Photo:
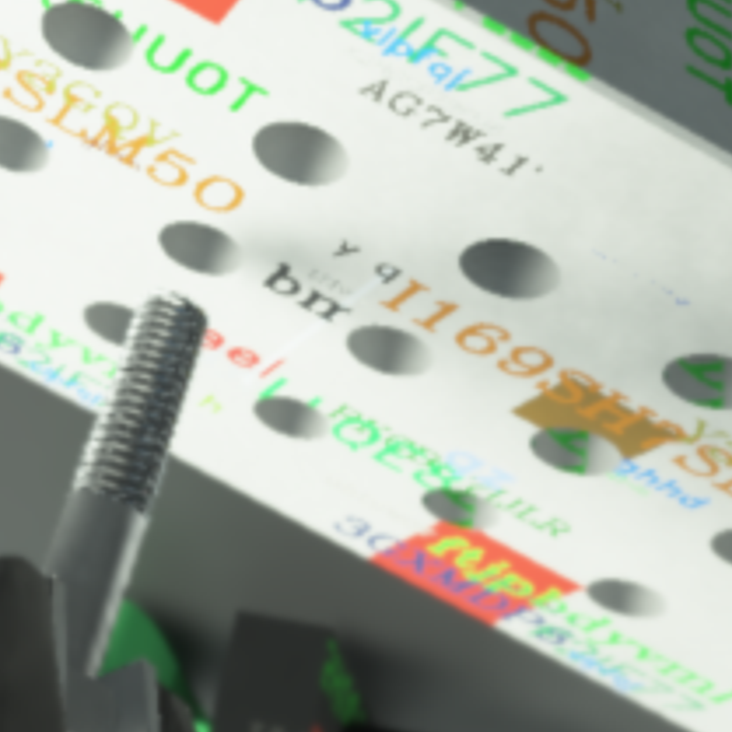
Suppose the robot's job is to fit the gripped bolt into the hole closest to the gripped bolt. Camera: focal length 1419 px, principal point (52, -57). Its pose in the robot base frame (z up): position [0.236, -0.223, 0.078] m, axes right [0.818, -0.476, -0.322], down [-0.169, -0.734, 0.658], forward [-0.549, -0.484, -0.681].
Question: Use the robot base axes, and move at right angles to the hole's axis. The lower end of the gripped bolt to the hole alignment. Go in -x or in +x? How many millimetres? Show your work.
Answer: Move right ≈ 0.3 mm, along [0.81, -0.59, 0.00]
Move away from the camera ≈ 1.3 mm, along [-0.59, -0.81, 0.00]
x: 0.3 × 0.81 + 1.3 × -0.59 = -0.5 mm
=> -x, 0.5 mm

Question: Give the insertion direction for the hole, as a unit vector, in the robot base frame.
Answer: [0.00, 0.00, -1.00]

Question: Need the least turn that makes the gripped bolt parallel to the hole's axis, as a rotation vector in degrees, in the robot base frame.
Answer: [-2, 3, 0]

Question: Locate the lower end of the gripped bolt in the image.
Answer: (176, 309)

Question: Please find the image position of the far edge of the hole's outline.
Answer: (193, 272)

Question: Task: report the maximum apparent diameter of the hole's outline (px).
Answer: 90 px

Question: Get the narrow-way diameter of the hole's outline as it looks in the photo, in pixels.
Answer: 50 px

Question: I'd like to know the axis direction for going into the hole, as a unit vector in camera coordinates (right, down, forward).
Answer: [0.32, -0.66, 0.68]

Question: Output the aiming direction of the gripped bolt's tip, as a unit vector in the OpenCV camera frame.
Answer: [0.35, -0.69, 0.63]

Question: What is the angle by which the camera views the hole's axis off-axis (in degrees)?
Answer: 56 degrees

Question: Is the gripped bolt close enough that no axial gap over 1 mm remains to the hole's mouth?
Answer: No

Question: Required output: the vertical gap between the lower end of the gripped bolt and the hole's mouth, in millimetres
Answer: 6.0 mm

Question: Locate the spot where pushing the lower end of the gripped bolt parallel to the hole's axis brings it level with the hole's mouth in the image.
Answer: (199, 237)

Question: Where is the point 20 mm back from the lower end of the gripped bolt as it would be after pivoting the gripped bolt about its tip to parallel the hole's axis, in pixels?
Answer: (82, 606)
